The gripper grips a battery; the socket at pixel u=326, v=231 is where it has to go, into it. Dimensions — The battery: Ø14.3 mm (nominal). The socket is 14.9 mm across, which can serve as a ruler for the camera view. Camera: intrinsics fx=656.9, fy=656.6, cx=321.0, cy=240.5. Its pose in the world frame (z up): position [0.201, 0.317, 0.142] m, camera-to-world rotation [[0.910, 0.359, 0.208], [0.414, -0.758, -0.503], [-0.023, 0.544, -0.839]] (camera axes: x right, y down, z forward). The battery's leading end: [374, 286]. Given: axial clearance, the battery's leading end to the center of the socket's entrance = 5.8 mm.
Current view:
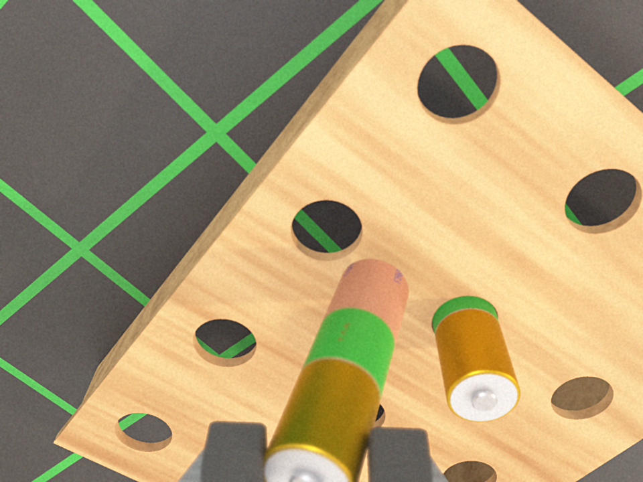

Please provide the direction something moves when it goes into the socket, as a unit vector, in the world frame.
[0.00, 0.00, -1.00]
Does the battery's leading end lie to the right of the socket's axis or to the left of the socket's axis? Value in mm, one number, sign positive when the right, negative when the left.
9.7
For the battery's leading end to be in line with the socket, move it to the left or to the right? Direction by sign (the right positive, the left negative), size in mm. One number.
-9.7
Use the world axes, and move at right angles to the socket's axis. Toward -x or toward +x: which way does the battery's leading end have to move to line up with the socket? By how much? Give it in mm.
13.3 mm -x
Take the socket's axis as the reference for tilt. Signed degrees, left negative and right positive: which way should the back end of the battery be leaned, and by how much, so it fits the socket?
+14°
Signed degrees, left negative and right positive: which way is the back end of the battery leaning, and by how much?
-14°
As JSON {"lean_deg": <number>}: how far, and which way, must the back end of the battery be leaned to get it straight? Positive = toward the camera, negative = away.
{"lean_deg": -2}
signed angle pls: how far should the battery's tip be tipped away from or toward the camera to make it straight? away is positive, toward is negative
-2°
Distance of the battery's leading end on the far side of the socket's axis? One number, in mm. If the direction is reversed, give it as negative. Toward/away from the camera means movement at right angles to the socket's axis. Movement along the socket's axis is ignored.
10.3
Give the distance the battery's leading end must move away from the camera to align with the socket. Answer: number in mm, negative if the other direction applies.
-10.3
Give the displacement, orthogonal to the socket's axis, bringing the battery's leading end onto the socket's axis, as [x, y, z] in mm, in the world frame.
[-13.3, 4.7, 0.0]
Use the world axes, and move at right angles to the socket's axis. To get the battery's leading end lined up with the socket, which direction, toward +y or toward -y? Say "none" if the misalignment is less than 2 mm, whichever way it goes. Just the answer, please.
+y
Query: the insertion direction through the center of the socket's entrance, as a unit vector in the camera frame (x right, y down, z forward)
[0.02, -0.54, 0.84]
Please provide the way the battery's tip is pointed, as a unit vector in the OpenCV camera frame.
[0.26, -0.51, 0.82]
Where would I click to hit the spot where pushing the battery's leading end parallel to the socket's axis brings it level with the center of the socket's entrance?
[373, 270]
